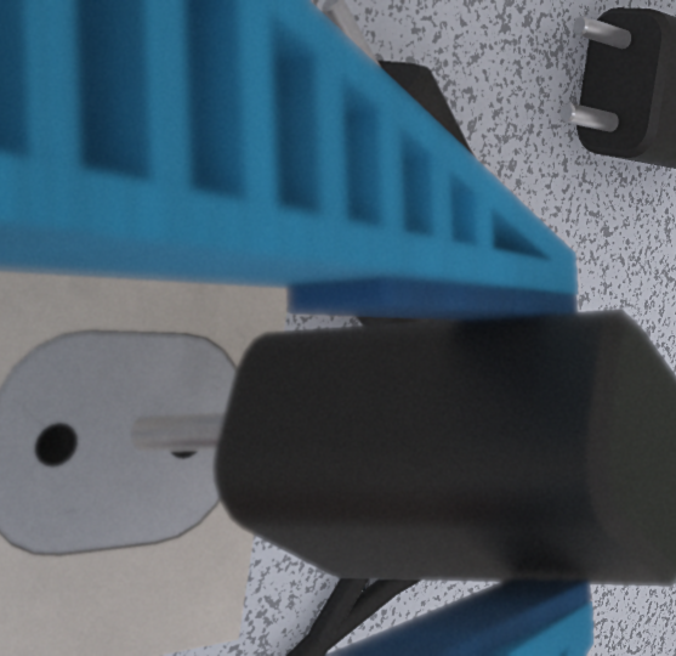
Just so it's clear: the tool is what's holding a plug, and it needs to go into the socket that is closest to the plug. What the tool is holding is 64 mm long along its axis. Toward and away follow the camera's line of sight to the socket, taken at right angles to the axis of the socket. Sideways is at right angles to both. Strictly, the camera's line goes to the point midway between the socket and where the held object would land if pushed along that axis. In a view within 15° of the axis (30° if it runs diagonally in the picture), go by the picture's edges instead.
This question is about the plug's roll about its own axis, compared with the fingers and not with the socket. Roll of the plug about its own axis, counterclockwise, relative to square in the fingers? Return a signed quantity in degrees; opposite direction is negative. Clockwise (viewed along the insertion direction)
-25

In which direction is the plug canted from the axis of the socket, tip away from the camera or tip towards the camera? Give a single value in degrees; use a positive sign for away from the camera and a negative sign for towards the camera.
-9

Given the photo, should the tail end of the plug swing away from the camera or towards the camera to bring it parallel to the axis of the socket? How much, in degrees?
9° towards

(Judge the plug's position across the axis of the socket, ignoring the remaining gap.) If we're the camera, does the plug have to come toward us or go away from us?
toward us

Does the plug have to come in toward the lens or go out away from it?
in

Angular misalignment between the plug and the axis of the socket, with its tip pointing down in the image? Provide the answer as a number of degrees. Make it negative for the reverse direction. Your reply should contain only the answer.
19

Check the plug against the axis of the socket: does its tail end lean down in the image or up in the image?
Up

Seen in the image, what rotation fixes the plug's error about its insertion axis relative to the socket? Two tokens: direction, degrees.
anticlockwise 25

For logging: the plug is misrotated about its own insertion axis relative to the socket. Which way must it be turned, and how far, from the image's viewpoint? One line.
counterclockwise 25 degrees

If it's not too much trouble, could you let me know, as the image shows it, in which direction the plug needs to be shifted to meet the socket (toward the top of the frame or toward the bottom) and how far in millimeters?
Toward the bottom of the frame, 1 mm

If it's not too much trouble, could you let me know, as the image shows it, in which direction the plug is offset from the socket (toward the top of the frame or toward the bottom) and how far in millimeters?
Toward the top of the frame, 1 mm

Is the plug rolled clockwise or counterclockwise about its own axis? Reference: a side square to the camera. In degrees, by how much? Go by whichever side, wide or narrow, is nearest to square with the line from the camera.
21° clockwise

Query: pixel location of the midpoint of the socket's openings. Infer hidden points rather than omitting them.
[124, 441]

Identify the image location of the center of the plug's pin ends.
[188, 461]

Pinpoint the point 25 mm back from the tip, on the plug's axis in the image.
[355, 458]

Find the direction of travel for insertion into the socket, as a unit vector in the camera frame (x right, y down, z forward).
[-0.77, -0.19, 0.61]

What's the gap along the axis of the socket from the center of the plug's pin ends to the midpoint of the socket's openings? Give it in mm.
11 mm

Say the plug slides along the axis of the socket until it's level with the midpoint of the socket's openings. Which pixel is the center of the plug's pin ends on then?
[141, 440]
